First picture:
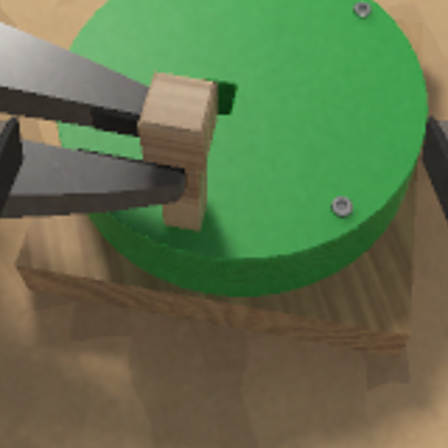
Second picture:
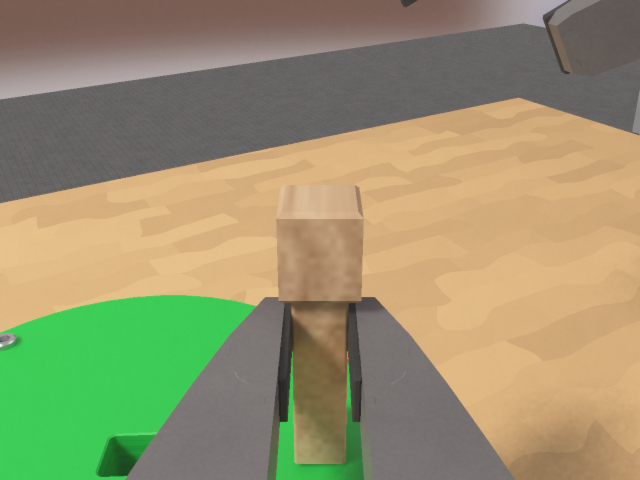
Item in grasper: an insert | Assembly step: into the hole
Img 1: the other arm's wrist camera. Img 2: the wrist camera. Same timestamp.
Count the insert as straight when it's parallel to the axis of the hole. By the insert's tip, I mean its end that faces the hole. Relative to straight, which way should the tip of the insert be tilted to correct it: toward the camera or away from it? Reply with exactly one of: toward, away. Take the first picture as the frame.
toward

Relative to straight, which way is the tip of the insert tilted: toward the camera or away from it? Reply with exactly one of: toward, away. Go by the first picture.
away

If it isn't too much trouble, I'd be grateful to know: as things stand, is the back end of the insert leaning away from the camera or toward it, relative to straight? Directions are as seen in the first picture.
Toward

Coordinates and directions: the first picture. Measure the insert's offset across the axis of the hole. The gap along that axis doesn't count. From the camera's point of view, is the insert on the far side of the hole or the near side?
The near side

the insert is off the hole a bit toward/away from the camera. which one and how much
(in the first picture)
toward, 43.0 mm

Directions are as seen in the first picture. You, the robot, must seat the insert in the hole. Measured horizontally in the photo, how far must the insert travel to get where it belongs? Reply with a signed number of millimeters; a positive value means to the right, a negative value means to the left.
+12.0 mm

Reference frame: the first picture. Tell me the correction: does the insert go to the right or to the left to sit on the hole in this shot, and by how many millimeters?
To the right, 12.0 millimeters
